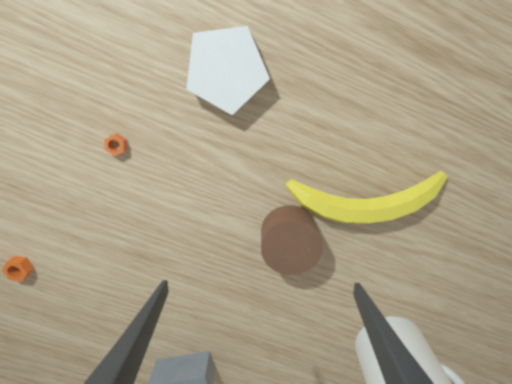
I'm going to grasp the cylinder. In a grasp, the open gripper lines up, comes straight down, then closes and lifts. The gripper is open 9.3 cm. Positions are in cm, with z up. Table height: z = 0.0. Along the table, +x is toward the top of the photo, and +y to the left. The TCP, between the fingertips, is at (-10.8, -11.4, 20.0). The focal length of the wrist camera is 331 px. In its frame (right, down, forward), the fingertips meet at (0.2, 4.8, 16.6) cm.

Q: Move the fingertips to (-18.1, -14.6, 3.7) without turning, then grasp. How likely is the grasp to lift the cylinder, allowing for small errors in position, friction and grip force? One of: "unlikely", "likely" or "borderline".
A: borderline

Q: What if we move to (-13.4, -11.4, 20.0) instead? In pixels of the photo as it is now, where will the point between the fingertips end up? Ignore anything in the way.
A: (260, 328)
